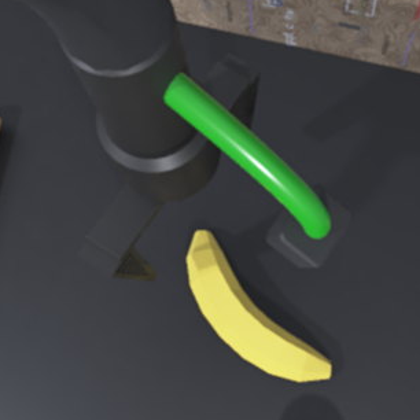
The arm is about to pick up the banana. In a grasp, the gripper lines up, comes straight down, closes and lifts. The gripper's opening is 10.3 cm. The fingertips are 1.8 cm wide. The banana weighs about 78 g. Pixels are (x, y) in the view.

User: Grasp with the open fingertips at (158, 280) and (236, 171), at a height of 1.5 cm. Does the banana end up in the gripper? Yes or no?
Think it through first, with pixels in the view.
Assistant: Way in: clear.
The fingers overlap it by 0.4 cm from their tips.
They only catch its edge, so the first finger pushes it aside.
Answer: No
